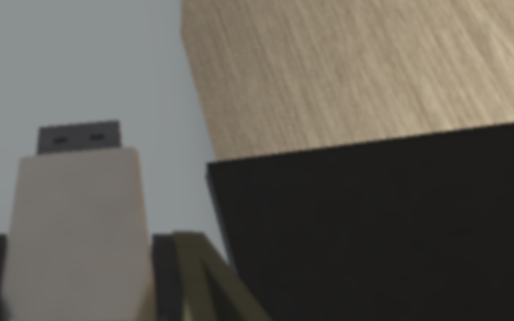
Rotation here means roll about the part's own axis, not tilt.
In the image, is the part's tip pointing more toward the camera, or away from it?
Away
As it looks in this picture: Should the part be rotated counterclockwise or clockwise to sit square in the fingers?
Clockwise
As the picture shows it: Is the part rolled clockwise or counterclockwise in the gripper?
Counterclockwise
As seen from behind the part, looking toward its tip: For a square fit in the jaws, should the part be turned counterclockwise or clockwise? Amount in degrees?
Clockwise, 6 deg
